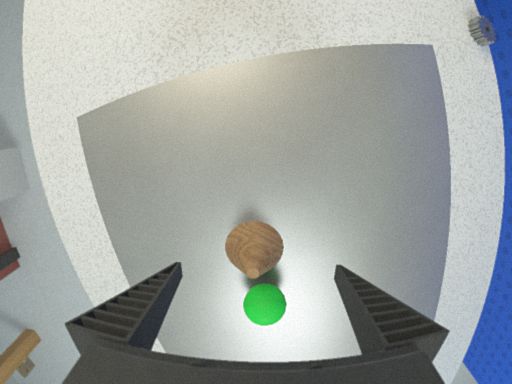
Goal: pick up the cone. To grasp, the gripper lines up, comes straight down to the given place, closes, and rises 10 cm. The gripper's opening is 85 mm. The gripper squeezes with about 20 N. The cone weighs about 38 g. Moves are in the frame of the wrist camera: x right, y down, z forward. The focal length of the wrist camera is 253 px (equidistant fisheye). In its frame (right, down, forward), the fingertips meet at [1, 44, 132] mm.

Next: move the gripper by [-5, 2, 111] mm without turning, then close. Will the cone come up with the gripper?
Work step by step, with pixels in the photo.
Open fingertips: [208, 237] and [295, 239]
Their height above the table: 20 mm
Way in: clear.
The fingers overlap it by 11 mm from their tips.
They meet a corner or a slope.
That's too steep for friction to hold.
Answer: No.
